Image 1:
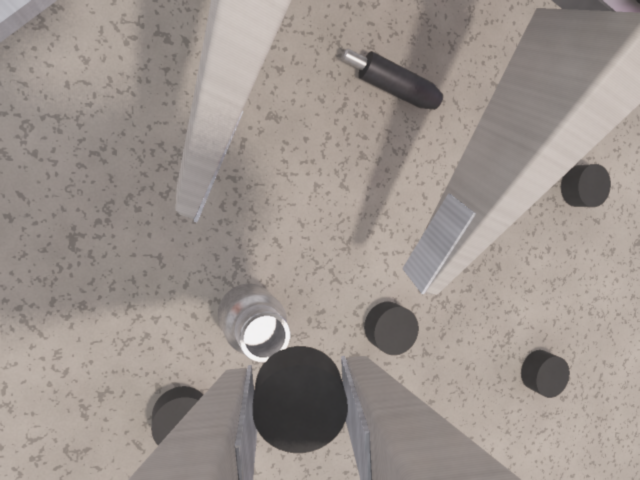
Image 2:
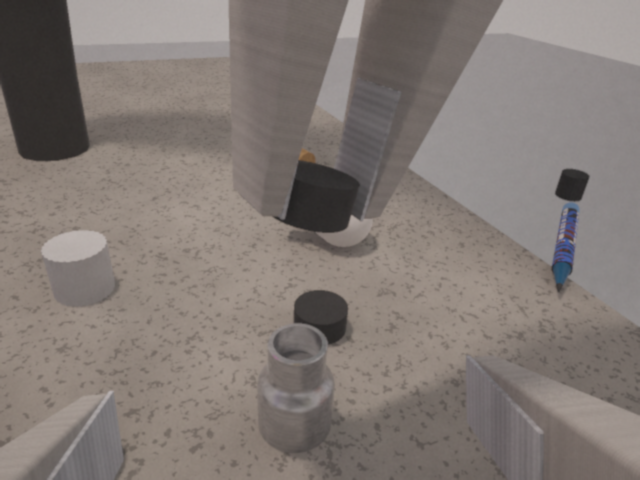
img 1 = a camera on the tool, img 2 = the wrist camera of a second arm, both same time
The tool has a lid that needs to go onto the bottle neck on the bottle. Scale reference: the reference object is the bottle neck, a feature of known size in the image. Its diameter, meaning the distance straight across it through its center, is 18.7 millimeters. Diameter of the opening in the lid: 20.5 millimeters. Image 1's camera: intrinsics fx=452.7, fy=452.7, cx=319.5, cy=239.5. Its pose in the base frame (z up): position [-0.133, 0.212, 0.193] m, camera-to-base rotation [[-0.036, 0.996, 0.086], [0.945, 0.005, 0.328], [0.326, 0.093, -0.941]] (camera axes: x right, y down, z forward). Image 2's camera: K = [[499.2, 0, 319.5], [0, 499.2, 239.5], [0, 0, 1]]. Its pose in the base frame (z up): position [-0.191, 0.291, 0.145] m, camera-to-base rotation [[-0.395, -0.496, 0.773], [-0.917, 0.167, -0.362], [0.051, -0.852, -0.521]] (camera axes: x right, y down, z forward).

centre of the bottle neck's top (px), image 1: [265, 337]
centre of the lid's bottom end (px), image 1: [298, 386]
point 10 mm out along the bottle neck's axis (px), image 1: [271, 346]
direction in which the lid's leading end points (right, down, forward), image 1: [-0.09, -0.17, 0.98]
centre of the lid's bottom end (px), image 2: [306, 215]
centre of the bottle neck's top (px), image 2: [297, 342]
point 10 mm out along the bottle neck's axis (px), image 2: [298, 317]
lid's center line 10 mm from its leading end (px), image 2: [314, 179]
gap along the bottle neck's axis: 45.2 mm
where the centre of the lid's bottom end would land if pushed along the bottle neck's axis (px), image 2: [300, 342]
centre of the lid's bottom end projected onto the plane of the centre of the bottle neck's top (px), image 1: [263, 336]
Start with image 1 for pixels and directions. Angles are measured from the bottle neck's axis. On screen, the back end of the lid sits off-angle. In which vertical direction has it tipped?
Down
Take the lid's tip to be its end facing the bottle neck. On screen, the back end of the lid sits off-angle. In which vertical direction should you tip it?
Up
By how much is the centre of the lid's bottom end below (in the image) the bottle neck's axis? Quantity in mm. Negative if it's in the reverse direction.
-0.5
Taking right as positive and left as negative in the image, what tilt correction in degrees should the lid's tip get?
-14°
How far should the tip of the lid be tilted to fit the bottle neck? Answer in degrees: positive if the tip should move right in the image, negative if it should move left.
-14°
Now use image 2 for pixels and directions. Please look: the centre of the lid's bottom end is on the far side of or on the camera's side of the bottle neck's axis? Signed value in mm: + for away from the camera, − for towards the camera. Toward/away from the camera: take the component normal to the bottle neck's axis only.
-0.1
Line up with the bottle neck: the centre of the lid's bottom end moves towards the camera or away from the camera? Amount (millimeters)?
away, 0.1 mm
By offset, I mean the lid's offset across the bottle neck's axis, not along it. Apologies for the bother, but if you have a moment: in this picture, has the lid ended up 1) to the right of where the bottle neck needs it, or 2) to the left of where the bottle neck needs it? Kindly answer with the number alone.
1
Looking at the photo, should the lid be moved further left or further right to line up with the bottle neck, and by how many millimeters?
Further left, 0.9 mm
